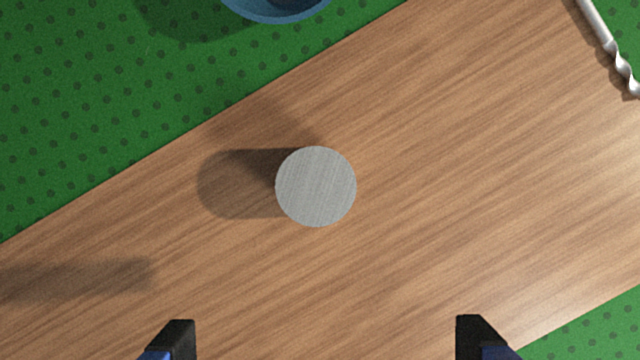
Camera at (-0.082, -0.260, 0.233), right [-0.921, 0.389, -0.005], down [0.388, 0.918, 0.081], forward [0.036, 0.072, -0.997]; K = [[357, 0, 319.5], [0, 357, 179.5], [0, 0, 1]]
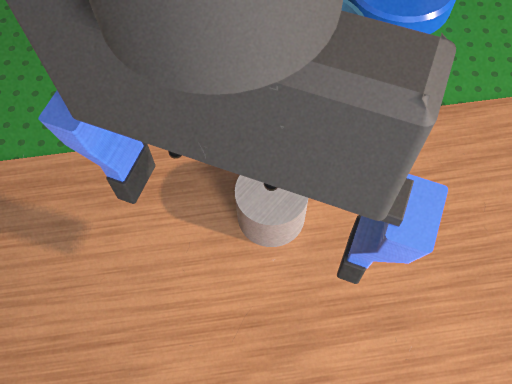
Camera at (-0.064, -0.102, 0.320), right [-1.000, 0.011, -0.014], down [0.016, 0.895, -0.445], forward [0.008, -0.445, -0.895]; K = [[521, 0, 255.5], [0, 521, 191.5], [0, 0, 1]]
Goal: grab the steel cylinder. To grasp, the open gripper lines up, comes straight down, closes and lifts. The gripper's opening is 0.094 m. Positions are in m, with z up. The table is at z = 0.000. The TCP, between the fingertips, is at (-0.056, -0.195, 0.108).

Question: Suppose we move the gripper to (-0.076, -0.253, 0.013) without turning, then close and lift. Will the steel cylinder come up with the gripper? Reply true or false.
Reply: true

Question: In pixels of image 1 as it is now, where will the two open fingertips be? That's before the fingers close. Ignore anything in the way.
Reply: (240, 166) and (392, 163)
